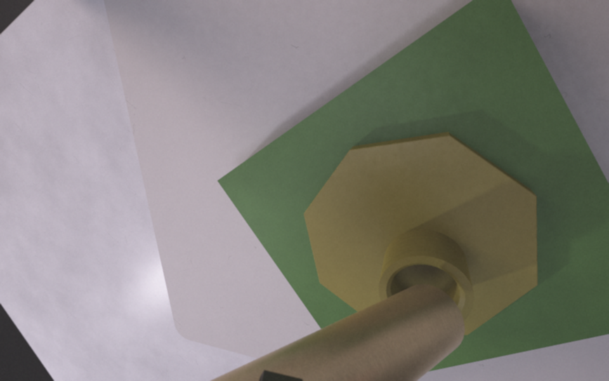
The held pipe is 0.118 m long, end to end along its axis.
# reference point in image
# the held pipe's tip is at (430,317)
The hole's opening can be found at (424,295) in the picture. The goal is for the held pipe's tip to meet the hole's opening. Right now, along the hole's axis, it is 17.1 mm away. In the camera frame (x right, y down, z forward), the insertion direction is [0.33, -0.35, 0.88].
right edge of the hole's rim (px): (460,298)
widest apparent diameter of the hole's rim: 71 px
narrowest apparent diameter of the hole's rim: 54 px
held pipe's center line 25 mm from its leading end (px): (398,337)
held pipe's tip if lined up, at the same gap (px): (424,318)
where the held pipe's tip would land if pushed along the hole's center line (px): (429,294)
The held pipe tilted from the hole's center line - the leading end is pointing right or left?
right
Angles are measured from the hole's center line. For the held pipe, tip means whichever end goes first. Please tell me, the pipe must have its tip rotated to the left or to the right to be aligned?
To the left.
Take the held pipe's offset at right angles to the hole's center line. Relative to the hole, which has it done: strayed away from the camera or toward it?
toward
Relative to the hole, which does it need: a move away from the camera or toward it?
away
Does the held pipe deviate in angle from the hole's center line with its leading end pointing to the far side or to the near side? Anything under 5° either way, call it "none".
far side
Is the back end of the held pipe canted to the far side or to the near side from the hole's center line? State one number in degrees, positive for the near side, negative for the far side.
17
